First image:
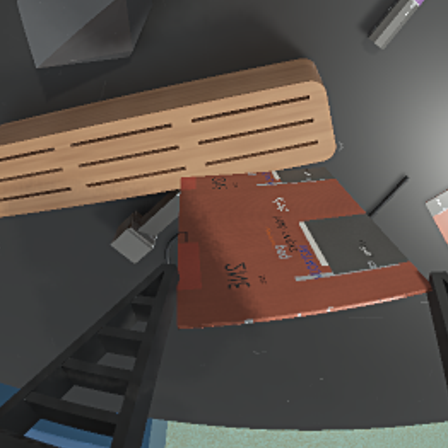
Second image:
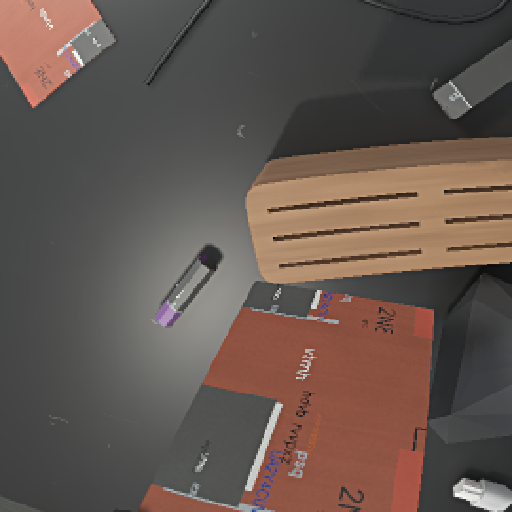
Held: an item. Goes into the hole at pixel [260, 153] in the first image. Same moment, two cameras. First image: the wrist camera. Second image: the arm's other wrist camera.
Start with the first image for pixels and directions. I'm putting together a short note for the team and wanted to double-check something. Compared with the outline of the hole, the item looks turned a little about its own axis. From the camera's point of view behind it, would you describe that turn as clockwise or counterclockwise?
Clockwise

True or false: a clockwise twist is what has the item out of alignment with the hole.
True

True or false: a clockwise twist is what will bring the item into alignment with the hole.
False

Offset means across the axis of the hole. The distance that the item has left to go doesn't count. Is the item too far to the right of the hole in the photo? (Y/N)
N

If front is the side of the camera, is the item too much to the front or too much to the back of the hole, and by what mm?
Too much to the front, 14.0 mm.

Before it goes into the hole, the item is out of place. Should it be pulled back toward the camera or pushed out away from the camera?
Pushed out

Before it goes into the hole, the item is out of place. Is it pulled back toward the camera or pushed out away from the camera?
Pulled back

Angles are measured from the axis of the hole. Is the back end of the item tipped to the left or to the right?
right

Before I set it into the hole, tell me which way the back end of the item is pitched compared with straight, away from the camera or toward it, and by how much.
Toward the camera by 9°

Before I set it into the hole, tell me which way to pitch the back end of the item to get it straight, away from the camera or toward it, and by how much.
Away from the camera by 9°
